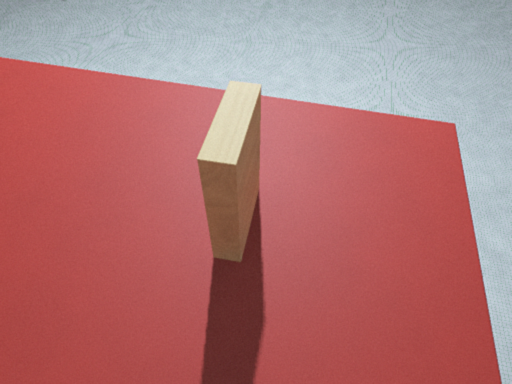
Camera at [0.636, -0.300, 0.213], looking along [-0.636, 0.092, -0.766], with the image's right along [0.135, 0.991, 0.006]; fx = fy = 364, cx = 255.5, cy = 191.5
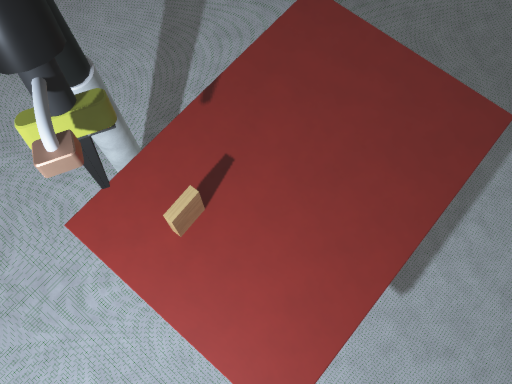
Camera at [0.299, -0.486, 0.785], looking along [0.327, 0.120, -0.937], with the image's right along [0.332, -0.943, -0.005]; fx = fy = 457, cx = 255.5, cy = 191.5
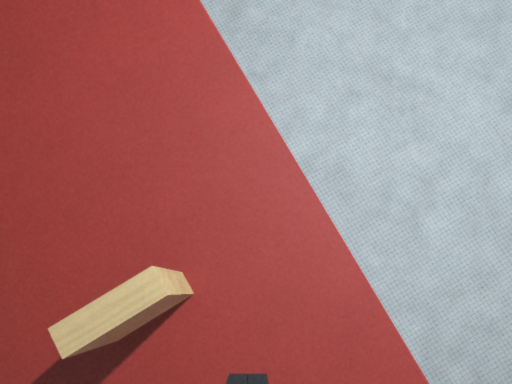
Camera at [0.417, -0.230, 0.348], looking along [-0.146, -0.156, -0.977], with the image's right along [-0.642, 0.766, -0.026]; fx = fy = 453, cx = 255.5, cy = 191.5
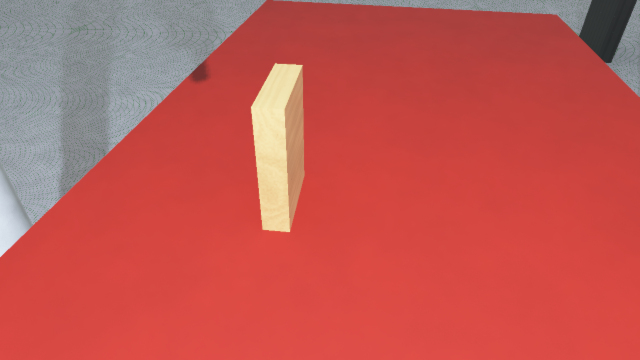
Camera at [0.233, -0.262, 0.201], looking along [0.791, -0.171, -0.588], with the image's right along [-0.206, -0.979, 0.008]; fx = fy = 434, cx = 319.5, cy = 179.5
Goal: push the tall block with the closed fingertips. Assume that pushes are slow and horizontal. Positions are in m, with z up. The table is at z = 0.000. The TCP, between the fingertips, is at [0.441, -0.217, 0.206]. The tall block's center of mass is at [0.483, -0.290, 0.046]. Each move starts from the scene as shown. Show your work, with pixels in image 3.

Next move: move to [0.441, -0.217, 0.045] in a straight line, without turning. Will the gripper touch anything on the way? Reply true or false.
Path of the gripper's tip: [248, 382] to [259, 332]
Height above the table: 0.206 m to 0.045 m
Nothing is in the way.
Answer: false

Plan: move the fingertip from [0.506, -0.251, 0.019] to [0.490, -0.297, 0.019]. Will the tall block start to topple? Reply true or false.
Center of mass: [132, 308]
Path: [162, 370] to [129, 308]
The push is 0.019 m up, and the edge of the base is 0.010 m past the center of mass.
Tipping takes table friction over about 0.5, and most tables have less.
Answer: false

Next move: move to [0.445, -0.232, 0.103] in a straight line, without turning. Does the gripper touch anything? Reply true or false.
Path of the gripper's tip: [248, 382] to [230, 328]
Height above the table: 0.206 m to 0.103 m
Nothing is in the way.
Answer: false

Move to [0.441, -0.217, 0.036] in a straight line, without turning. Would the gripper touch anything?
Path of the gripper's tip: [248, 382] to [259, 331]
Height above the table: 0.206 m to 0.036 m
Nothing is in the way.
Answer: No

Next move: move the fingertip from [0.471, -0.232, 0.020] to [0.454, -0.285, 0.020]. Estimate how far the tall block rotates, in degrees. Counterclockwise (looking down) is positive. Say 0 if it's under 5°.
Center of mass: [132, 308]
Path: [215, 349] to [176, 279]
Looking along the push, its line passes 0.030 m right of the center of mass.
Pushing on the right turns it counterclockwise.
Answer: 25

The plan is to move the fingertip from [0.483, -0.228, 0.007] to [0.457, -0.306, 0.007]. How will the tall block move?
Center of mass: [132, 308]
Path: [210, 364] to [156, 265]
Looking along the push, its line passes 0.020 m right of the center of mass.
Pushing on the right turns it counterclockwise.
Answer: It slides, and turns counterclockwise by about 45° (seen from above).
